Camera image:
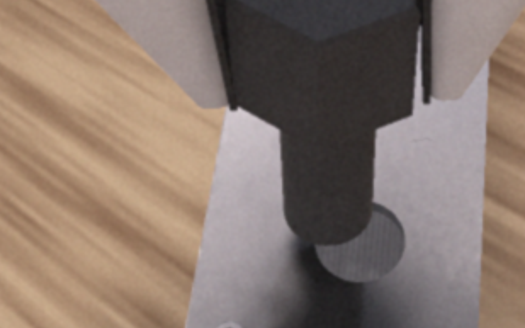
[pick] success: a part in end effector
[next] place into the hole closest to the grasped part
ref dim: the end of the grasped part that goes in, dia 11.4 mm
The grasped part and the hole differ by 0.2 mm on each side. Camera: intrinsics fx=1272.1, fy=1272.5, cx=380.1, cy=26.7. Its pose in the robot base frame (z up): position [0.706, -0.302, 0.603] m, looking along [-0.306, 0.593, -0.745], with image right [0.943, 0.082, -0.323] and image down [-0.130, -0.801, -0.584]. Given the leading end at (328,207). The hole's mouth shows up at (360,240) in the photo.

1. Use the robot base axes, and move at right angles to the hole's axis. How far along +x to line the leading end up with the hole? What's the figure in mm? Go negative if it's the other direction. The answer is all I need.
4
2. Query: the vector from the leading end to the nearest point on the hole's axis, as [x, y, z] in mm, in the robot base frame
[4.0, -1.4, -1.5]
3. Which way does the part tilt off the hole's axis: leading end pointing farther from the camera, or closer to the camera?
Closer
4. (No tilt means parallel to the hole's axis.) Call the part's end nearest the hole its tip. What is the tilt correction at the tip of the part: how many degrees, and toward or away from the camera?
6° away from the camera
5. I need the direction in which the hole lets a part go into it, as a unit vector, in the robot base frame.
[-0.34, 0.00, -0.94]
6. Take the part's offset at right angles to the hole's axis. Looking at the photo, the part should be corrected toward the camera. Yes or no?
Yes
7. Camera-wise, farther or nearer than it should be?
Farther
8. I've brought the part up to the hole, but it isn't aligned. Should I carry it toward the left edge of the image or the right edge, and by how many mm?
The right edge, 4 mm
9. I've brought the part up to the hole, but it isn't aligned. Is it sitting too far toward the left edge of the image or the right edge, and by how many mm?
The left edge, 4 mm
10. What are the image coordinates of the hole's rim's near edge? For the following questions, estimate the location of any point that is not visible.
(361,282)
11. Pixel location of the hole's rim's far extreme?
(359,200)
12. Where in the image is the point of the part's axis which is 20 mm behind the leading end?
(327,109)
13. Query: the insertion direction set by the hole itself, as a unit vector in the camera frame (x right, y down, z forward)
[-0.02, 0.59, 0.80]
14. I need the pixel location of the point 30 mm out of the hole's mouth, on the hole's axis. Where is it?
(361,115)
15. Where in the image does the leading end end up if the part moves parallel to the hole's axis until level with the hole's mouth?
(328,228)
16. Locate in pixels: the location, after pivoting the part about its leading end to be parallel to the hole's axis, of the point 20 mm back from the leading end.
(325,123)
